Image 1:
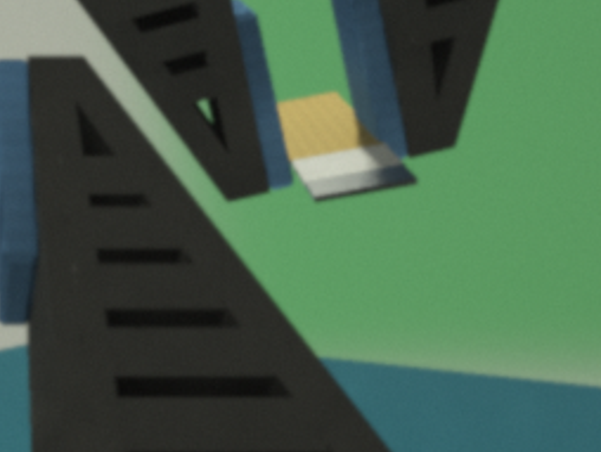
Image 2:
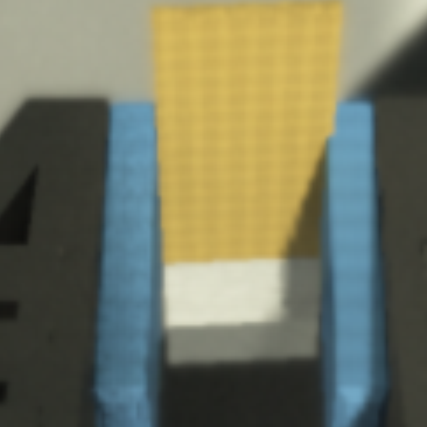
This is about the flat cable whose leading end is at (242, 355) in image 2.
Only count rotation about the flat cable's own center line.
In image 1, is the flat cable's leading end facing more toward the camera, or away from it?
toward
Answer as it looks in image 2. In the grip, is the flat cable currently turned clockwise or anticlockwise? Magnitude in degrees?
3.6° anticlockwise
